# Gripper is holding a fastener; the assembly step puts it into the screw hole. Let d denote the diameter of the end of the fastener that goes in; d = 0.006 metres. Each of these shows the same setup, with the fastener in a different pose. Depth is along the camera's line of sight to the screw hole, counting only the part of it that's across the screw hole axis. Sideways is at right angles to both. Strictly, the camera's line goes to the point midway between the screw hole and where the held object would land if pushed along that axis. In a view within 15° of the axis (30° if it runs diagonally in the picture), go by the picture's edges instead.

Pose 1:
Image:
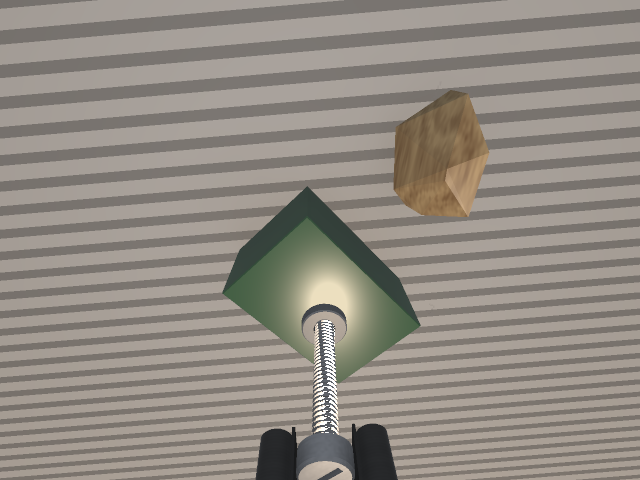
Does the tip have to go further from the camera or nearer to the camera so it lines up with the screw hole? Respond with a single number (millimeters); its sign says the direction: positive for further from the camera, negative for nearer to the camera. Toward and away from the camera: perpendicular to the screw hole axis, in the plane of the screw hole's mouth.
1.3

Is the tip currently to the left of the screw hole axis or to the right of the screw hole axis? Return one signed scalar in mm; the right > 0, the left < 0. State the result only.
0.1

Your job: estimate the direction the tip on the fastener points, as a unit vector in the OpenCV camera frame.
[0.01, -0.42, 0.91]

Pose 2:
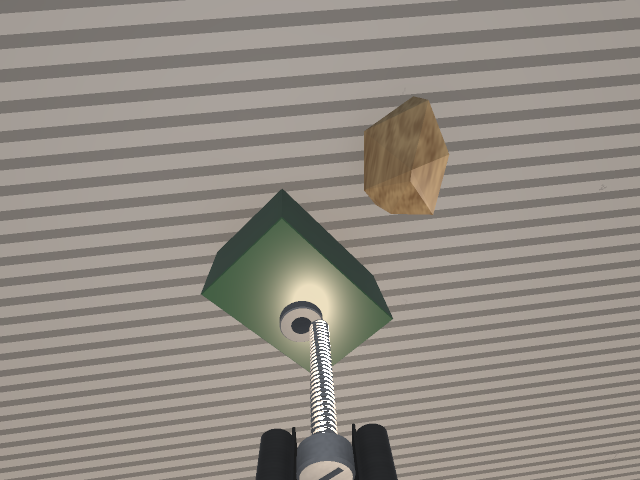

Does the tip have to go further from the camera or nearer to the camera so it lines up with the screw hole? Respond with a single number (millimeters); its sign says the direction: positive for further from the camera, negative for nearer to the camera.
2.6

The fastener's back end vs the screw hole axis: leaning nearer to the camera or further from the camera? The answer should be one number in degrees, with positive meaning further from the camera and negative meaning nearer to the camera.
0.1

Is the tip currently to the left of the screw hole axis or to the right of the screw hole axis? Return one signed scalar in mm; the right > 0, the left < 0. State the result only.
5.4

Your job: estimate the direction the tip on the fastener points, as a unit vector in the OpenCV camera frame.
[-0.03, -0.42, 0.91]

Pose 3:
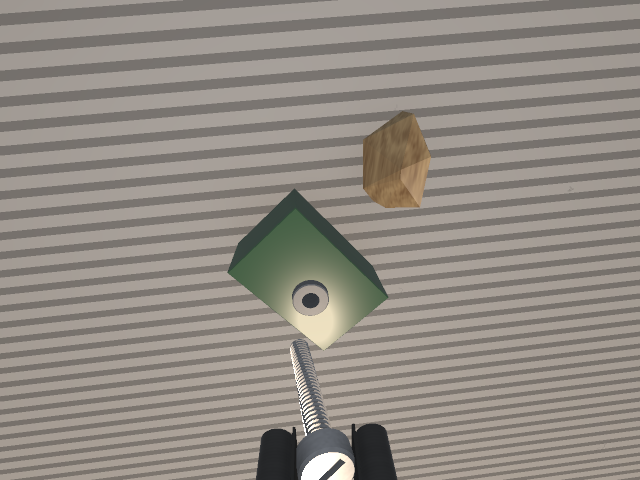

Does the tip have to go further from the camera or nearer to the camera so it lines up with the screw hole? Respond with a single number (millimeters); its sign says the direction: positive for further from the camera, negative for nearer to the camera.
-0.1

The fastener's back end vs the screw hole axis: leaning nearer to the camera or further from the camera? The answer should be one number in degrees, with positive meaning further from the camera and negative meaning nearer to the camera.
-6.7

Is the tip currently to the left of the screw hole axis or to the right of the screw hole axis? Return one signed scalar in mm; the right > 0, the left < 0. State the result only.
-5.0

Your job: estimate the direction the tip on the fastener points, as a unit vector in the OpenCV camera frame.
[-0.18, -0.25, 0.95]

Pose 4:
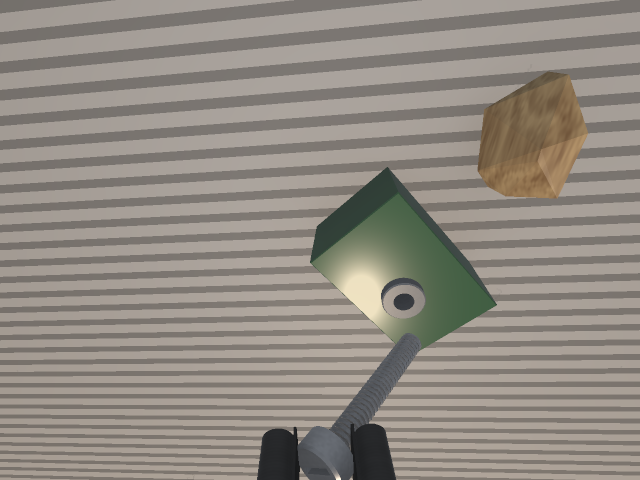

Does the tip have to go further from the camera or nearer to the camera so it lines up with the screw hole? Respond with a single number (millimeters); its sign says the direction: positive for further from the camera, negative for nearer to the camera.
-1.8

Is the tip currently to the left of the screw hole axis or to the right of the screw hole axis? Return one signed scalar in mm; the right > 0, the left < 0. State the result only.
-0.5

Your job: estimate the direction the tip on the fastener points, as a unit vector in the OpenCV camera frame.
[0.60, -0.35, 0.71]

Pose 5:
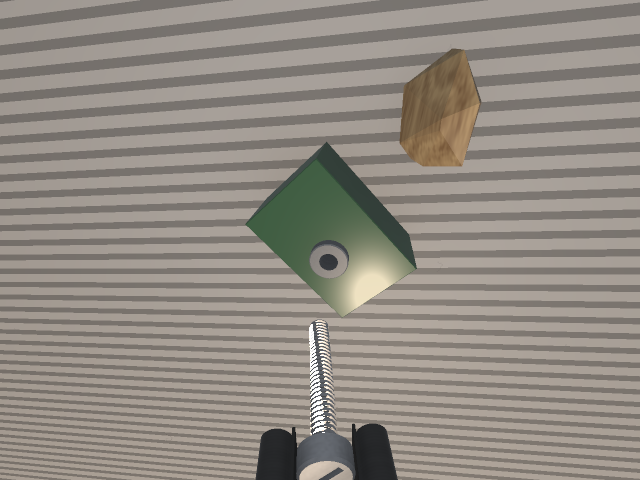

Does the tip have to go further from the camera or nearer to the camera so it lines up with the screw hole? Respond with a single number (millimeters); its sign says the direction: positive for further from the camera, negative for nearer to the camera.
-9.2

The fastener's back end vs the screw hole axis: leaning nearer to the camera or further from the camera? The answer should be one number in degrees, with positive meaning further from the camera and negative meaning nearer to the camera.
-2.6

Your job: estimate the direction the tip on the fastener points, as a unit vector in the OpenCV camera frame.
[-0.03, -0.42, 0.91]

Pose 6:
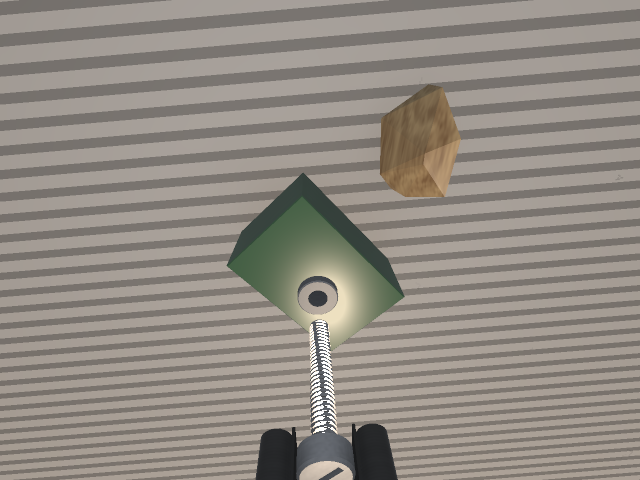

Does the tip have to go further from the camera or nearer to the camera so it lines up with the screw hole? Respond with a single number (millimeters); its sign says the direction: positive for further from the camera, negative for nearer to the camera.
0.0

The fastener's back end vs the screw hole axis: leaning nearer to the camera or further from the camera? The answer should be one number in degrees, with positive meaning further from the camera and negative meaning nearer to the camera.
0.0

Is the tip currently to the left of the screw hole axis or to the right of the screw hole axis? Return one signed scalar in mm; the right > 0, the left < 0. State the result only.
0.0

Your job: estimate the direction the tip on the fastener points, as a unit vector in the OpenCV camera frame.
[-0.03, -0.42, 0.91]

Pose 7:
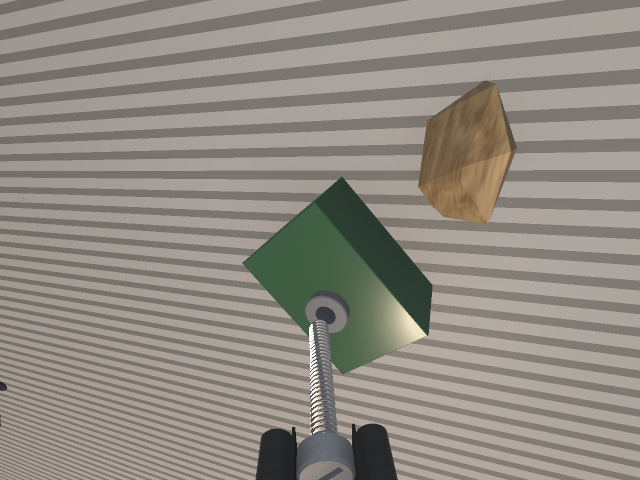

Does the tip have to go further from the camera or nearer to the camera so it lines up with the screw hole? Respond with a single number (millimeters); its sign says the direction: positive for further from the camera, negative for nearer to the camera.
-1.2

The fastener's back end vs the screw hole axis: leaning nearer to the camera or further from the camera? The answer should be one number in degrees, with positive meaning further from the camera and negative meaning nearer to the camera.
-8.1

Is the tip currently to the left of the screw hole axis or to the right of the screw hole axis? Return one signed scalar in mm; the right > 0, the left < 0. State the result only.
-0.1

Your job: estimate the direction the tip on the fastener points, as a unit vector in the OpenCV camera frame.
[-0.03, -0.42, 0.91]
